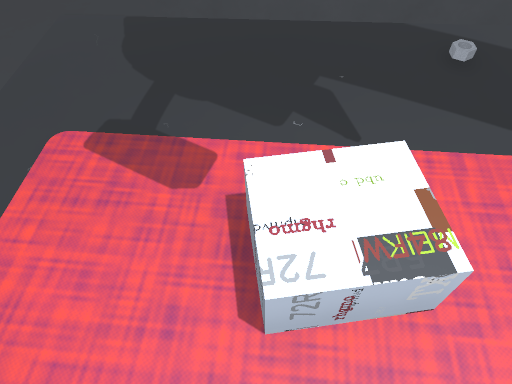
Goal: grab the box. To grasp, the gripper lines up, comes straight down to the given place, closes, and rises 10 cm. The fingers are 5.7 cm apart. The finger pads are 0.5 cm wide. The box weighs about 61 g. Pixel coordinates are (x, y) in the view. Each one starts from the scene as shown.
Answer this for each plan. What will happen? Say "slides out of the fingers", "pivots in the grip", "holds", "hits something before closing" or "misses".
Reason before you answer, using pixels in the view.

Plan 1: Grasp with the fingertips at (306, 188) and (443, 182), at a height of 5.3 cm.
Way in: clear.
Between the pads: nothing. They close 1.0 cm short of it.
Answer: misses

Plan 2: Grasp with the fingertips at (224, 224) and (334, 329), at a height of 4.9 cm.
Way in: clear.
Between the pads: nothing. They close 0.6 cm short of it.
Answer: misses
